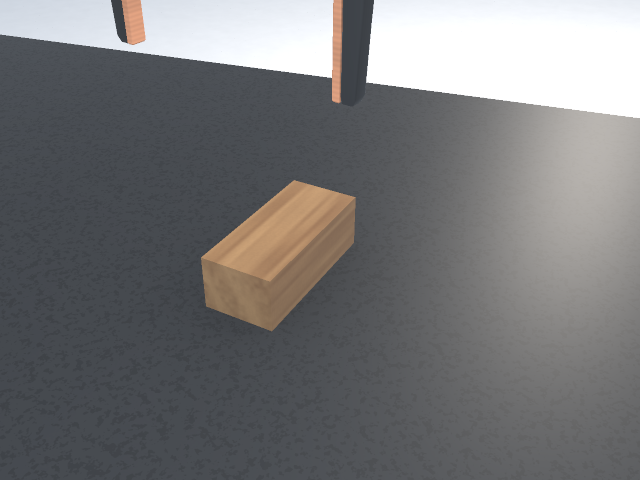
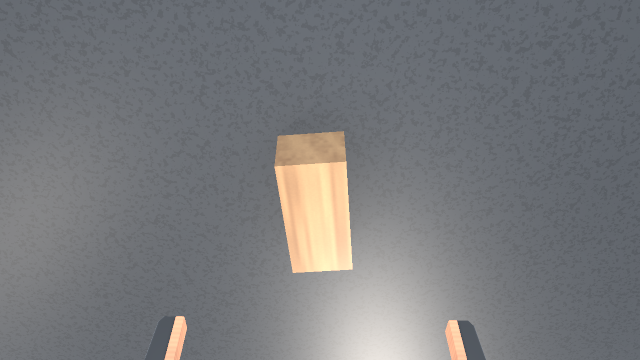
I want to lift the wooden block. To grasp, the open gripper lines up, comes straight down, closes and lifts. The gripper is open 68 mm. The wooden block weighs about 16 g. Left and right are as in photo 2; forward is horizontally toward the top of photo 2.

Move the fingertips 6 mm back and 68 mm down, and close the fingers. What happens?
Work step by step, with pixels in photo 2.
Open fingertips: (227, 176) and (408, 179)
Their height above the table: 11 mm
Way in: clear.
The fingers overlap it by 8 mm from their tips.
Width at the pads: 24 mm
Once gripped, the pads press on it about 5° from head-on.
Weight: about 16 g
Center of mass: (317, 205), 16 mm horizontally from the middle of where it's gripped
The pads can hold that.
Answer: It's held firmly, and lifts cleanly.

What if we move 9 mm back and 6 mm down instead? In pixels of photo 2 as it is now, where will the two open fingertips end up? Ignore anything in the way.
(195, 322) and (437, 325)

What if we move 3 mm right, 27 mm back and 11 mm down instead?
(217, 344) and (434, 346)

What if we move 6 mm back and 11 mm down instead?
(197, 302) and (435, 306)
